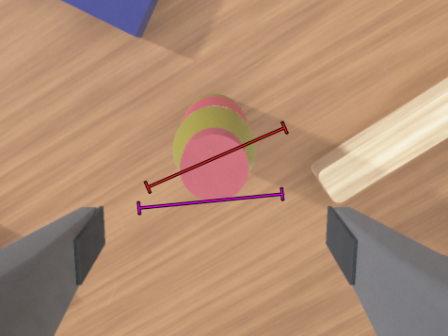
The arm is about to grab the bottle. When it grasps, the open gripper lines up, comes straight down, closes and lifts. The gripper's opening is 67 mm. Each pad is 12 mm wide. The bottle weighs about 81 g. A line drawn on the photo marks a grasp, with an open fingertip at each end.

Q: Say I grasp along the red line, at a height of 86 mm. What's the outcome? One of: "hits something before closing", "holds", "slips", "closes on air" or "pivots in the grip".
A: holds
